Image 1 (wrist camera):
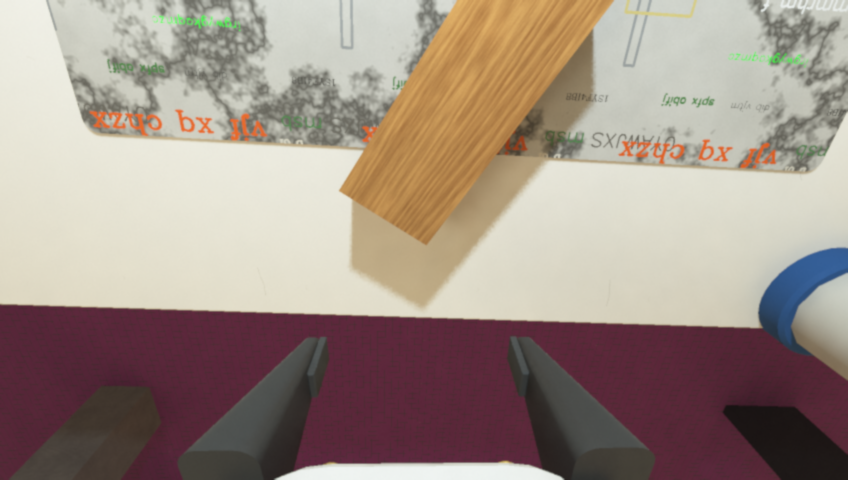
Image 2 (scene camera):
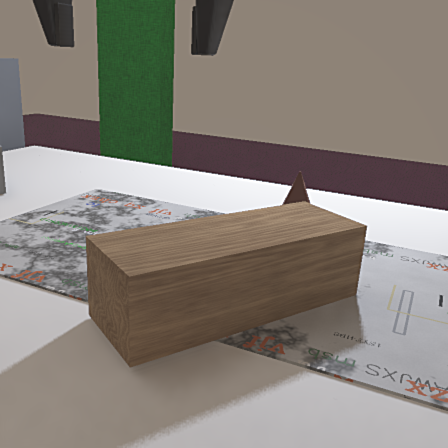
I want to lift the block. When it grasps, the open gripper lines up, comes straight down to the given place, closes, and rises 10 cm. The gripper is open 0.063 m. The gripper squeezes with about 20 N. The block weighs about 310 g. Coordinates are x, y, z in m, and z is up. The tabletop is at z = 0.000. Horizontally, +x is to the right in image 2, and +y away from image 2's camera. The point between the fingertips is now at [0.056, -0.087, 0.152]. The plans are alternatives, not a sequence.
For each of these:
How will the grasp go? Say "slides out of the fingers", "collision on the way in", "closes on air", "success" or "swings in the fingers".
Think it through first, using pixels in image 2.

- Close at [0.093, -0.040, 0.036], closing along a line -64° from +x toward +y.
Open fingertips: [187, 242] and [231, 283]
Their height above the table: 0.036 m
Way in: a finger hits the block at [180, 221].
Answer: collision on the way in

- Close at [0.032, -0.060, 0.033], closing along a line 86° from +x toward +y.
Open fingertips: [76, 301] and [112, 253]
Their height above the table: 0.033 m
Way in: clear.
The fingers overlap it by 0.018 m from their tips.
They meet a corner or a slope.
That's too steep for friction to hold.
Answer: slides out of the fingers
